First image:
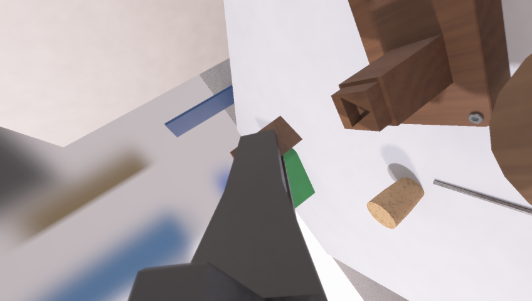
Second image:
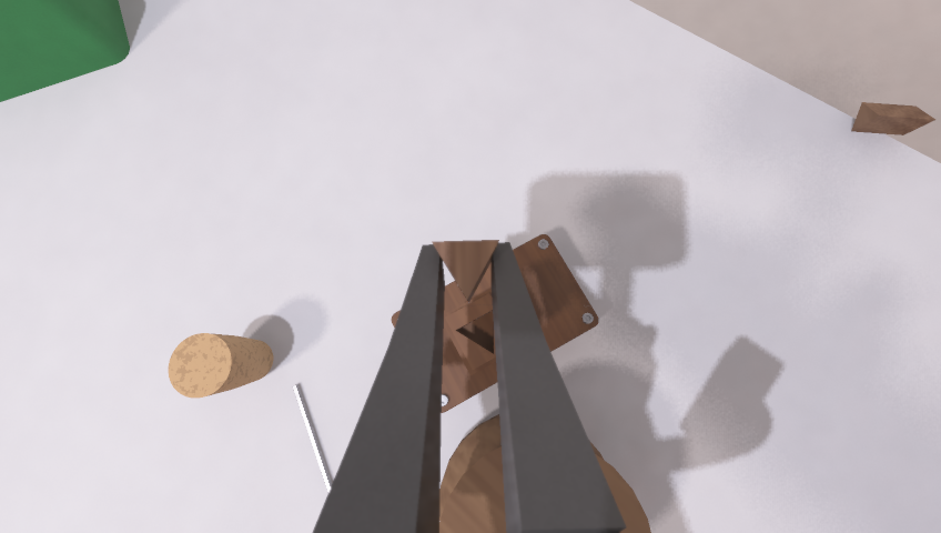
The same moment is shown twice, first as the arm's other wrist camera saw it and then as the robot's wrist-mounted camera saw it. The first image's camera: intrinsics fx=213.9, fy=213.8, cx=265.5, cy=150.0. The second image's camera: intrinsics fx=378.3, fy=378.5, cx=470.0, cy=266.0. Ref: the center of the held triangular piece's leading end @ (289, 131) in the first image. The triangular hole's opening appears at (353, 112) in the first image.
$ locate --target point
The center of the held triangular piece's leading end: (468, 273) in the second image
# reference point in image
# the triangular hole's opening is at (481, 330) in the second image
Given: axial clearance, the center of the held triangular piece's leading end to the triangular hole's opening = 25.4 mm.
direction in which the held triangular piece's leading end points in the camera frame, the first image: [0.76, -0.59, 0.27]
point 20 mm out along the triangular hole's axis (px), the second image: (482, 329)
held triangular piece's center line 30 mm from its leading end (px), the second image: (466, 260)
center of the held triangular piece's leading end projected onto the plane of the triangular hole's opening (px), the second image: (468, 285)
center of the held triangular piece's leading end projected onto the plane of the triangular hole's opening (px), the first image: (326, 106)

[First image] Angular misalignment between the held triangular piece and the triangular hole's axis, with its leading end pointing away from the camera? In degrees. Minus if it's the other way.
+3

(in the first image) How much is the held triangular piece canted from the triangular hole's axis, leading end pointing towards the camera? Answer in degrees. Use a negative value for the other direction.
-3

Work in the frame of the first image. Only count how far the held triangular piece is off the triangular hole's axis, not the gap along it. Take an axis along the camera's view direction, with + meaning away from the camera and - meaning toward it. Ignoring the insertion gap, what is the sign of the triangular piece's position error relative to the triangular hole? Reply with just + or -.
+

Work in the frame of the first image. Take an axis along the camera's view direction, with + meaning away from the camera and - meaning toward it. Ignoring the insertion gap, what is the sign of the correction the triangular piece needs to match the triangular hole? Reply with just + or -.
-

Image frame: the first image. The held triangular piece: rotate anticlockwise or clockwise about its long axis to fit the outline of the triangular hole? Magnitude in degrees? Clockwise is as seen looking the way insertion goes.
anticlockwise, 27°

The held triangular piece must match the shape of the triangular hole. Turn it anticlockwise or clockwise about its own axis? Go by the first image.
anticlockwise

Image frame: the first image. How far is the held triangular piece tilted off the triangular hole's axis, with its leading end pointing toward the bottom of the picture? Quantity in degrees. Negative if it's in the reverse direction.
-3

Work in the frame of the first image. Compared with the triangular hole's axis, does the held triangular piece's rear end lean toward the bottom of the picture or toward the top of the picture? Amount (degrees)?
down, 3°

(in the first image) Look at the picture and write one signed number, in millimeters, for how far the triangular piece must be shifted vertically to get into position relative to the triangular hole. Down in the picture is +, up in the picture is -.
+10.2 mm
